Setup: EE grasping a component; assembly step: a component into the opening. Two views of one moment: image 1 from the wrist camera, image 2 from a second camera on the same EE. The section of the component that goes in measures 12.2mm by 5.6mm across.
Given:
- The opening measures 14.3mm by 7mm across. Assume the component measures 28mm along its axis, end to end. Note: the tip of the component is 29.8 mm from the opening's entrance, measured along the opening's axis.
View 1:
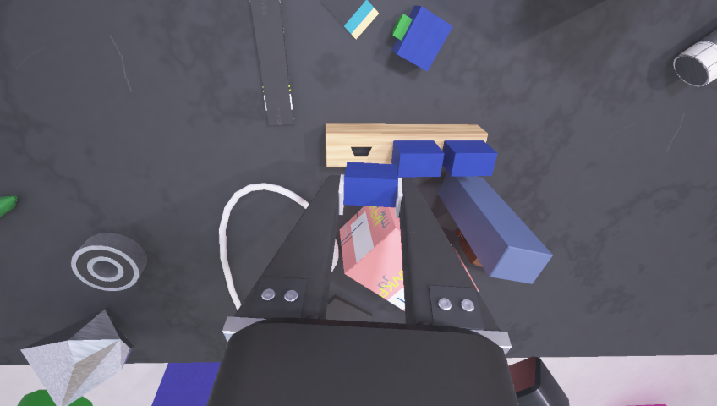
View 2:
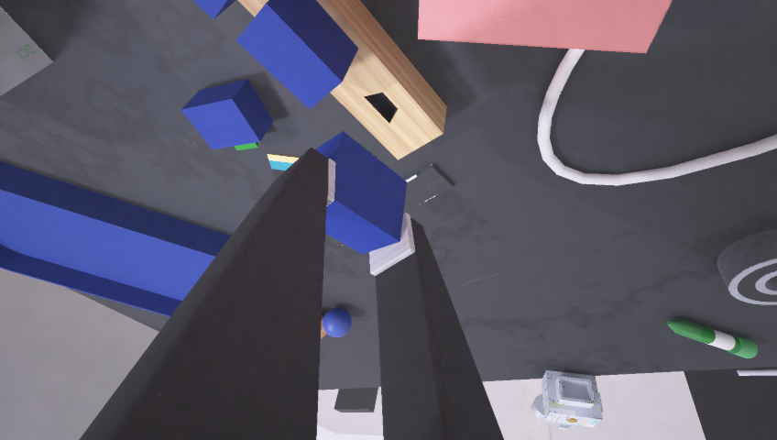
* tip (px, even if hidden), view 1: (370,172)
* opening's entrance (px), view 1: (361,151)
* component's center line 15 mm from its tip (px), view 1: (370,182)
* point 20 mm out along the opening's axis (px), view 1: (365,164)
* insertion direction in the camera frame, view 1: [-0.12, -0.52, 0.85]
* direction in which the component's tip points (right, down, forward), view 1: [0.03, -0.46, 0.89]
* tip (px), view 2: (362,153)
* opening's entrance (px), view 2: (383,105)
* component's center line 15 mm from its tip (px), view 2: (354,191)
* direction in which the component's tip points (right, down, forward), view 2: [0.12, -0.84, 0.52]
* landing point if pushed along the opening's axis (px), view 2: (380,101)
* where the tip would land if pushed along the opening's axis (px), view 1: (364,151)
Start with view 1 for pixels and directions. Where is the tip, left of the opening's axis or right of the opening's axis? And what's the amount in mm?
1.8 mm right
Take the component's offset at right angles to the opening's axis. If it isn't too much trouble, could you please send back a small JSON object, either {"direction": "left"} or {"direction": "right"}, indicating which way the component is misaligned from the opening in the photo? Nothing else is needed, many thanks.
{"direction": "right"}
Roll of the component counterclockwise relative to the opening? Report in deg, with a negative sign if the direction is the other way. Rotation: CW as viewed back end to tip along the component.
-1
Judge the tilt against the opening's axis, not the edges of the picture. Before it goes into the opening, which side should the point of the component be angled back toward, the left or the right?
It should be angled back toward the left.
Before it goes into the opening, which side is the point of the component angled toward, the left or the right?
It's angled toward the right.
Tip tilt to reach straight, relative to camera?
6° toward the camera.
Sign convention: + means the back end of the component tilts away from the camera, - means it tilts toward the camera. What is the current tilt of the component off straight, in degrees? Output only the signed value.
-6
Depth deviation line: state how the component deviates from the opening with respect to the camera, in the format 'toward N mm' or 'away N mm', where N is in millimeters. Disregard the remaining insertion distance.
away 0.7 mm
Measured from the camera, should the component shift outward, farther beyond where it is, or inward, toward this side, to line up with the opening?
Inward
